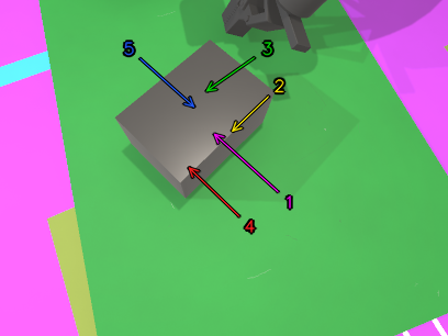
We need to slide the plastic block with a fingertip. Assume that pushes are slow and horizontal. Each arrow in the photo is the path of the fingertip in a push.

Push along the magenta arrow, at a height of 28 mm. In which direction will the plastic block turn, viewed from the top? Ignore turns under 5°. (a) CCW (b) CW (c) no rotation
c
